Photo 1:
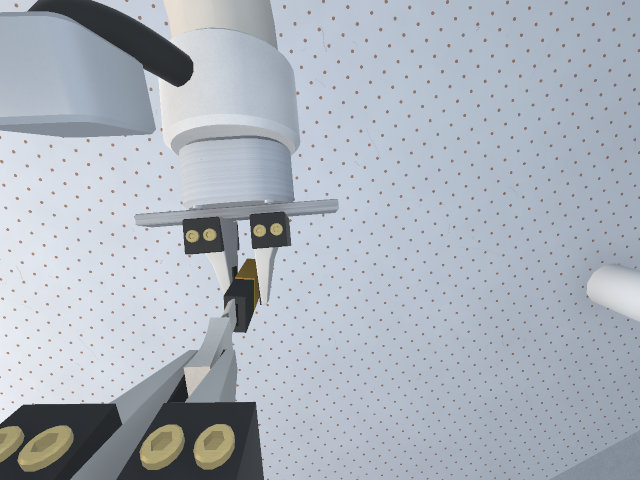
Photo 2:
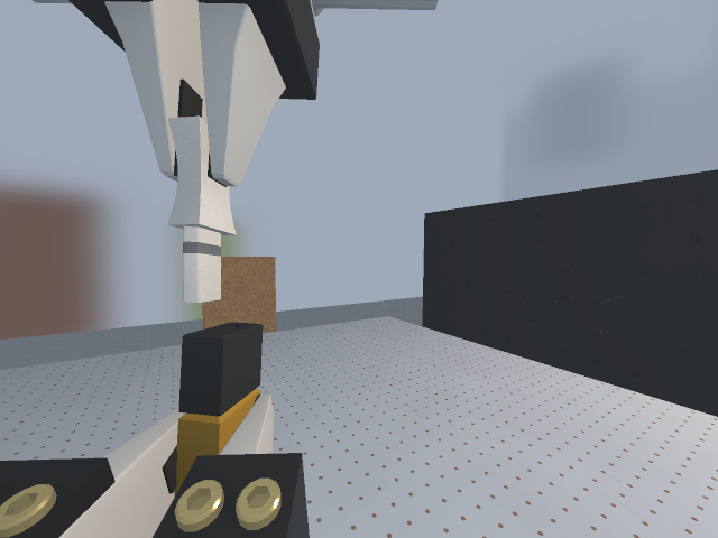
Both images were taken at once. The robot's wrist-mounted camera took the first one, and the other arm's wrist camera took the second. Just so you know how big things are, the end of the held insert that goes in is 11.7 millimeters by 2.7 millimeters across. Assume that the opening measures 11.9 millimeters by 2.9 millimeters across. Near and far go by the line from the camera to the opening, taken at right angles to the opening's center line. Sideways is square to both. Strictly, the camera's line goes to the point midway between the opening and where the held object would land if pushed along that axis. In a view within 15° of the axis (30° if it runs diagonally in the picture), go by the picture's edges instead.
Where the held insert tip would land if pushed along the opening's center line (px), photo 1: (237, 300)
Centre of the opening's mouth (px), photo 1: (235, 315)

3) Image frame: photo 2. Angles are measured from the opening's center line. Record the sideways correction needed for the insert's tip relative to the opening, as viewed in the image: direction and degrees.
Left, 2°
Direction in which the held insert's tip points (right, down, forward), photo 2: [0.02, 1.00, -0.03]
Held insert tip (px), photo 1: (232, 310)
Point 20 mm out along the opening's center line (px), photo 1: (220, 346)
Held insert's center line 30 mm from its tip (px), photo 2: (205, 170)

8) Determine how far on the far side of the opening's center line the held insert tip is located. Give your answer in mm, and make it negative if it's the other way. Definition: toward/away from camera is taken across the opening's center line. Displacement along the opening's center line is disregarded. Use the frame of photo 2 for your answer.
-5.6
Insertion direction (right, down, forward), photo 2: [-0.04, 1.00, -0.02]
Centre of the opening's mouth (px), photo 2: (227, 328)
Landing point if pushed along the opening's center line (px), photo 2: (203, 333)

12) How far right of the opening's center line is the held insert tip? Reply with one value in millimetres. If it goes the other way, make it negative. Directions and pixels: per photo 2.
-5.0

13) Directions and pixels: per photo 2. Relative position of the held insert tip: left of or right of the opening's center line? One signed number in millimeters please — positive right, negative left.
-5.0
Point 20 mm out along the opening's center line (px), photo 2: (231, 249)
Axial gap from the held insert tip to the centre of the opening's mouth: 7.4 mm
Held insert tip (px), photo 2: (205, 301)
